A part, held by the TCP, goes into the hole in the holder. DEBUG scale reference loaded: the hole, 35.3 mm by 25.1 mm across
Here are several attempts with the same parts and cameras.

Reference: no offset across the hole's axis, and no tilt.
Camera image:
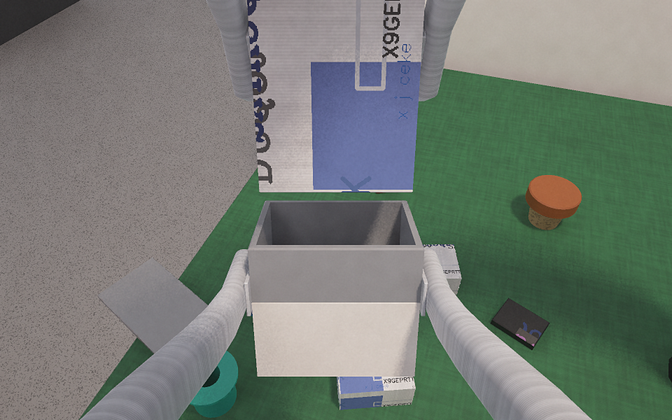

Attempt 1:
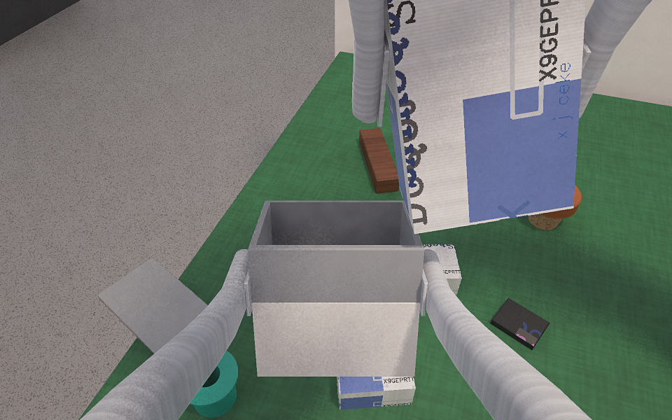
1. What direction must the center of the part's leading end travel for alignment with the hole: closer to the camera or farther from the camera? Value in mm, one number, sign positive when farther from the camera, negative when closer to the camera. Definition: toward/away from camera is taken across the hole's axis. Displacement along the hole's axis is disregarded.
+1

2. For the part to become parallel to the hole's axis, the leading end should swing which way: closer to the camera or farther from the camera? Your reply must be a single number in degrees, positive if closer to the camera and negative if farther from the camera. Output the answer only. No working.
+7

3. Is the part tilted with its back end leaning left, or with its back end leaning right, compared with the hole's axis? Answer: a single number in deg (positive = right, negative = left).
-9

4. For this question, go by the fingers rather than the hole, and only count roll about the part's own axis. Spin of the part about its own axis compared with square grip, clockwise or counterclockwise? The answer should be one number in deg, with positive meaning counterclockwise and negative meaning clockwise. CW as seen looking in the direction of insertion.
0
